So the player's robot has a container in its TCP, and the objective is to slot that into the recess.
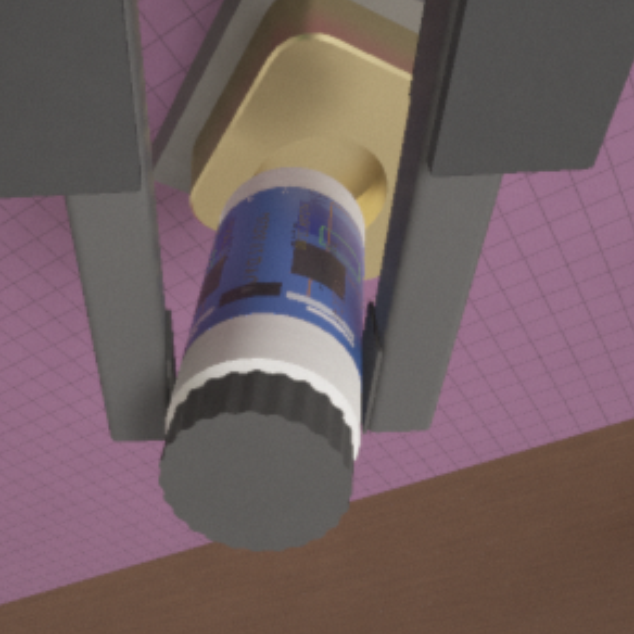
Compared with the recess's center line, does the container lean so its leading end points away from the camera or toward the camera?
away

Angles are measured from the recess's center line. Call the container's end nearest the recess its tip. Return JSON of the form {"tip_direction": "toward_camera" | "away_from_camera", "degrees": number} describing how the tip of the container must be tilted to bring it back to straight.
{"tip_direction": "toward_camera", "degrees": 15}

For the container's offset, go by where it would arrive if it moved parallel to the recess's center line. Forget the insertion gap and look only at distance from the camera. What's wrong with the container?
Too close to the camera.

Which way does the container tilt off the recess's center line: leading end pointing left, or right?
right

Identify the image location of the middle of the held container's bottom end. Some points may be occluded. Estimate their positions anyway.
(291, 234)

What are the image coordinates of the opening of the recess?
(317, 195)

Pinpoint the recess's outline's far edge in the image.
(318, 247)

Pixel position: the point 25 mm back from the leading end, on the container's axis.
(283, 285)

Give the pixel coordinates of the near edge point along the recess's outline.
(314, 136)

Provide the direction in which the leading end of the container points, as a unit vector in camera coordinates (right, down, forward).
[0.16, -0.70, 0.70]

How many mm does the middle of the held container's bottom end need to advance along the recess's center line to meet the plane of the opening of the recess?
30 mm

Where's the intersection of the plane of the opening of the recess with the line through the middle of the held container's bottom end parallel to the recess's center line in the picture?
(287, 157)

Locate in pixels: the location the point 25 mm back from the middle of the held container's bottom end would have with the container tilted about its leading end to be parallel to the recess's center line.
(293, 305)
